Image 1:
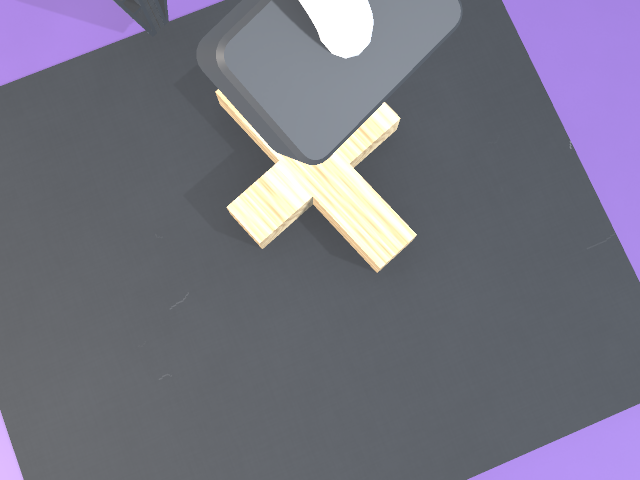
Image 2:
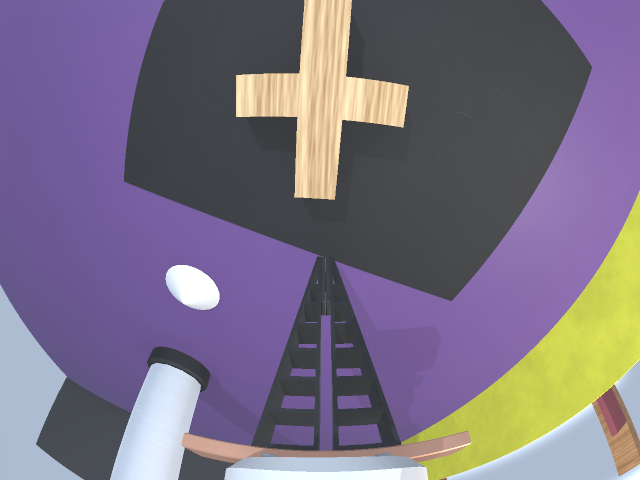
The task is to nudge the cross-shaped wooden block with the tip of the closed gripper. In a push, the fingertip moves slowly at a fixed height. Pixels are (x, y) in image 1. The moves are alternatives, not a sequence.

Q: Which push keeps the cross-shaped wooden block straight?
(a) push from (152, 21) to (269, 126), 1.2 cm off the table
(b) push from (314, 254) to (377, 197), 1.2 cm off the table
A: (a)

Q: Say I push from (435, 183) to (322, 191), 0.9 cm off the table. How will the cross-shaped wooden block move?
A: It slides, and turns clockwise by about 20° (seen from above).

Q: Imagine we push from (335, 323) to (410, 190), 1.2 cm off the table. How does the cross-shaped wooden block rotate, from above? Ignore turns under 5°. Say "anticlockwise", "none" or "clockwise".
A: anticlockwise

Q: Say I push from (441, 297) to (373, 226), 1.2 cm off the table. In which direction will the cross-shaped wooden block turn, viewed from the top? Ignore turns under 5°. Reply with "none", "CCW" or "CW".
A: none

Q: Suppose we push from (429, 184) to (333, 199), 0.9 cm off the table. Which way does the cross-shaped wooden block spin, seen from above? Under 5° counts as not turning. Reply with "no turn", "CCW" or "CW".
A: CW

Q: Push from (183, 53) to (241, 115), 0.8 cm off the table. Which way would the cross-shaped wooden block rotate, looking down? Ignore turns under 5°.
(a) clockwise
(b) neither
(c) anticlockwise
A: b
